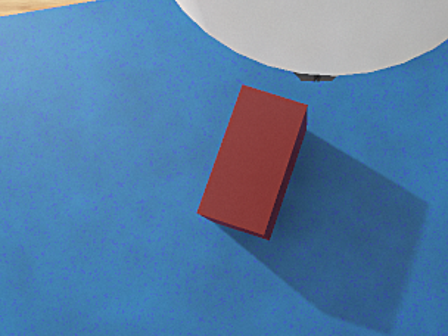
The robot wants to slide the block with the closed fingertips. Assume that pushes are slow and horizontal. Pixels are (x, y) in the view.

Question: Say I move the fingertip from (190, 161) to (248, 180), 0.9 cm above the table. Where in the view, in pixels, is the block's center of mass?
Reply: (256, 167)

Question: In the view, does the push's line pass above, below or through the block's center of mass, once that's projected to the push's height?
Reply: Below it

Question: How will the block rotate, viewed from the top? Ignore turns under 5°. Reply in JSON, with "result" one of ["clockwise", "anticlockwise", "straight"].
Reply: {"result": "anticlockwise"}
